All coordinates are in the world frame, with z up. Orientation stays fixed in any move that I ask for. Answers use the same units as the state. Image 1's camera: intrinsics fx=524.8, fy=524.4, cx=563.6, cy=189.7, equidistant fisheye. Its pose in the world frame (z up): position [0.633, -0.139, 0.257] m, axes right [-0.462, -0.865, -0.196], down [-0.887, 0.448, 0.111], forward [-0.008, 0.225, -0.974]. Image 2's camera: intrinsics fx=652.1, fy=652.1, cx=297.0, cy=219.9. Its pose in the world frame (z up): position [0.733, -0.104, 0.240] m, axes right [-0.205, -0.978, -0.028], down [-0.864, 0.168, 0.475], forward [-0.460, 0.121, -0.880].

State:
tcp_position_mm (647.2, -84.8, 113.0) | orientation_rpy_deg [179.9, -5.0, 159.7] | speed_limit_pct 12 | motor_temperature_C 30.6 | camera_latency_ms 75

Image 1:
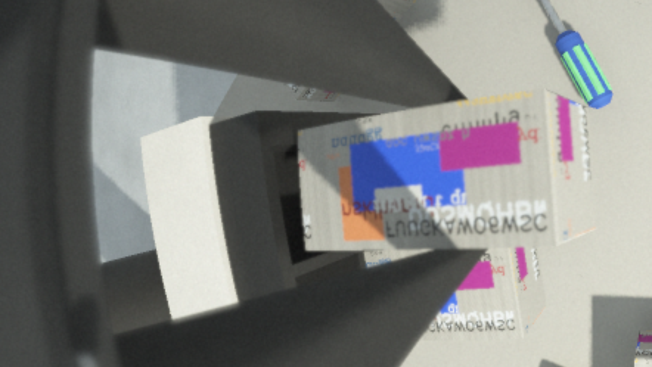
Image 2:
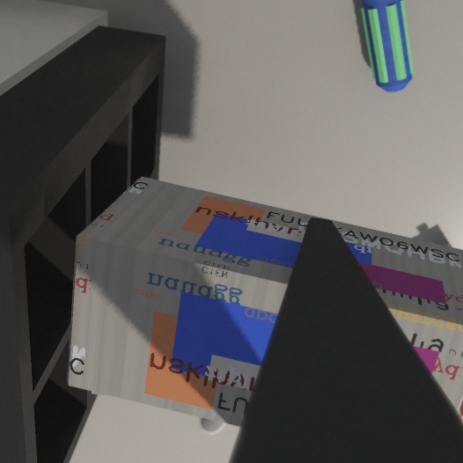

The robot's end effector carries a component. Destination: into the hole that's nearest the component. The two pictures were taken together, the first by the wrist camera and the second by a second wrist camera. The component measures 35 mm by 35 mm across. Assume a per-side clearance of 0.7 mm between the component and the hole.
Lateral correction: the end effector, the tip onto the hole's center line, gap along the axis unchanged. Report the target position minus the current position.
(-2.0, 0.7, -0.6)
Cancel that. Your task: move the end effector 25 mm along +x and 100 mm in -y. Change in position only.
(25.0, -100.0, 0.0)
